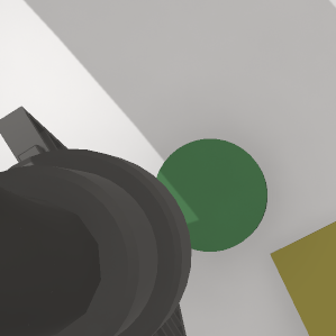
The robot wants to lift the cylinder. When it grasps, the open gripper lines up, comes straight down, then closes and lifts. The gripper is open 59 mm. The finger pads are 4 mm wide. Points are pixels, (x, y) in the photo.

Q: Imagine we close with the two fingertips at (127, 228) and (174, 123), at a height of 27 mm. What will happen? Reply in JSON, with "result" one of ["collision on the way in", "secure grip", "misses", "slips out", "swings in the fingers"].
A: {"result": "misses"}
